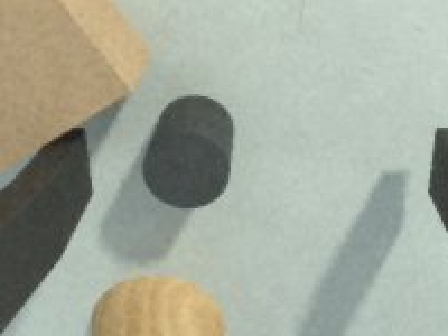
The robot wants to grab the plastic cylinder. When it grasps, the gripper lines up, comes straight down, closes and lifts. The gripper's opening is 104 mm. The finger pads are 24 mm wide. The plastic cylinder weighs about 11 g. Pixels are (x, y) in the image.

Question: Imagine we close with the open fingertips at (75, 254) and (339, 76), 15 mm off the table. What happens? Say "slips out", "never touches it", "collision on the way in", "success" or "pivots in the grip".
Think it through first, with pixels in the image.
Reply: Way in: clear.
The fingers overlap it by 10 mm from their tips.
Width at the pads: 24 mm
Once gripped, the pads press on it head-on.
Weight: about 11 g
Center of mass: (191, 149), 4 mm horizontally from the middle of where it's gripped
The pads can hold that.
Answer: success
